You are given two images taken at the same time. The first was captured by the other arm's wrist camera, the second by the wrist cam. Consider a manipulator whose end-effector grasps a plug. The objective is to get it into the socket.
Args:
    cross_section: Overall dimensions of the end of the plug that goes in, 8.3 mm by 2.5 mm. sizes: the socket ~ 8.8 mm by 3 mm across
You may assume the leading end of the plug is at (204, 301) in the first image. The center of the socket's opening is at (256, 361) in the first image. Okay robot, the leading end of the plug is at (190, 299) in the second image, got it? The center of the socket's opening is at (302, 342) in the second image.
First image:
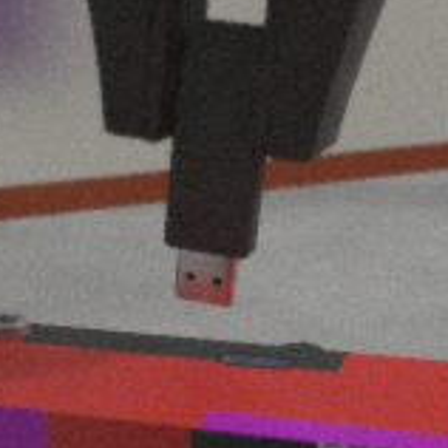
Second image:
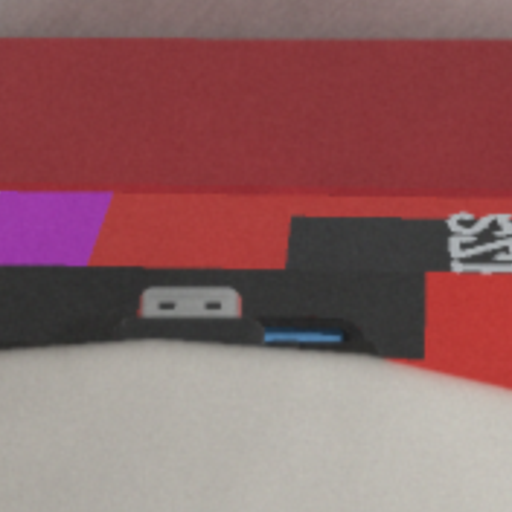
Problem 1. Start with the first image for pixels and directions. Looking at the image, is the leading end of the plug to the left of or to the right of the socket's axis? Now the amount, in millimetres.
left, 6.8 mm
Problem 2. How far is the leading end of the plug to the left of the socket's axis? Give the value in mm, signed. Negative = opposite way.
6.8
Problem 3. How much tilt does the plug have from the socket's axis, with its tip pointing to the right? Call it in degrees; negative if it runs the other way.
-5
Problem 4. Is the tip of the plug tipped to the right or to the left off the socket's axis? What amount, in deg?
left, 5°
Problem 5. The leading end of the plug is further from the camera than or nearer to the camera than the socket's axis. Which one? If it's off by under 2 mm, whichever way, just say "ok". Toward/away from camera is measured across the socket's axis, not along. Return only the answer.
further
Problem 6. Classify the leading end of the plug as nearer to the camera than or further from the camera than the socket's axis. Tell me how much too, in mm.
further, 8.9 mm
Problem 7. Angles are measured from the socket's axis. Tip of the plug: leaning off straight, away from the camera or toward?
Away
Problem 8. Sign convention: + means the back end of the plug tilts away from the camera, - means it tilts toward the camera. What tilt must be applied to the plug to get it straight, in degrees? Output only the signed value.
+2
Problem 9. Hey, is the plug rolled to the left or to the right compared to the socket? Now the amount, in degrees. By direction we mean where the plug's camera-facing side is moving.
left, 2°
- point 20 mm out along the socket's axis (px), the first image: (260, 201)
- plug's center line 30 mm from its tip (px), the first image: (227, 63)
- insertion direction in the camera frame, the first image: [0.01, 0.93, 0.37]
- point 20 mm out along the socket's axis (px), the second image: (290, 479)
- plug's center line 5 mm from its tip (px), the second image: (189, 330)
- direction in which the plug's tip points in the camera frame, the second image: [0.00, -0.35, 0.94]
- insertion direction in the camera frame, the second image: [0.09, -0.34, 0.93]
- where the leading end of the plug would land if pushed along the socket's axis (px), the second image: (197, 270)
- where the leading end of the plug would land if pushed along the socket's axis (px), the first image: (204, 339)
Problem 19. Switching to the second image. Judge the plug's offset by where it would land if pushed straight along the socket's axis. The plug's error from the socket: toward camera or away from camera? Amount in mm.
Toward camera, 5.4 mm.
